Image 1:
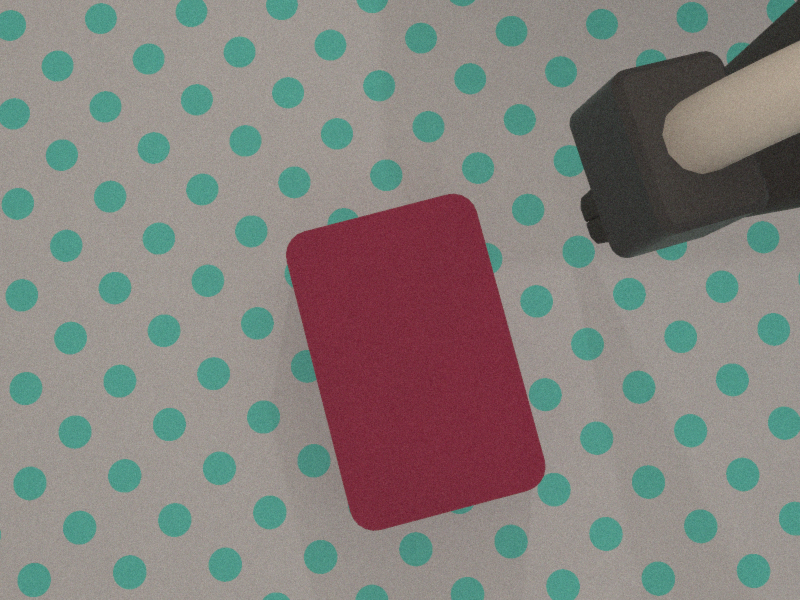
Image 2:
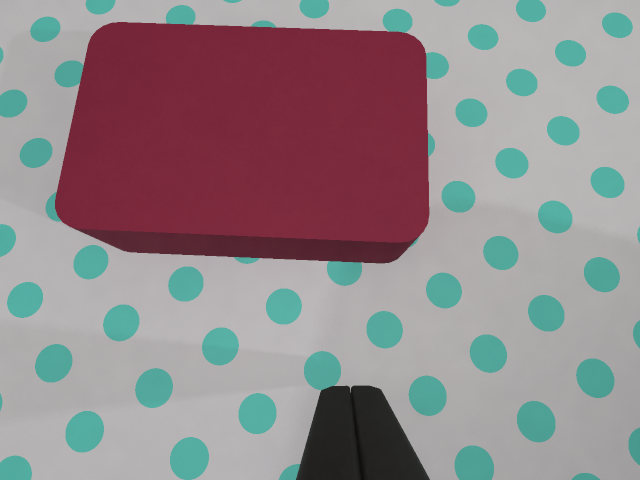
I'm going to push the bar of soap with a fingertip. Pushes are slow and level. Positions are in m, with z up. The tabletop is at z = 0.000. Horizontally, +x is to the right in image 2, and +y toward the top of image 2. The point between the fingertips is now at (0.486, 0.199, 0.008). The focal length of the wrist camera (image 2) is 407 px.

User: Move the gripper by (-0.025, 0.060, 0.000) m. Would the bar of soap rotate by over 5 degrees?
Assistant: No

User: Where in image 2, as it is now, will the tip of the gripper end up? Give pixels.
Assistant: (258, 163)

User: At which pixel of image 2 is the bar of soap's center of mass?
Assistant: (257, 148)

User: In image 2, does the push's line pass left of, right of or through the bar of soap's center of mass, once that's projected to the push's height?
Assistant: Through it
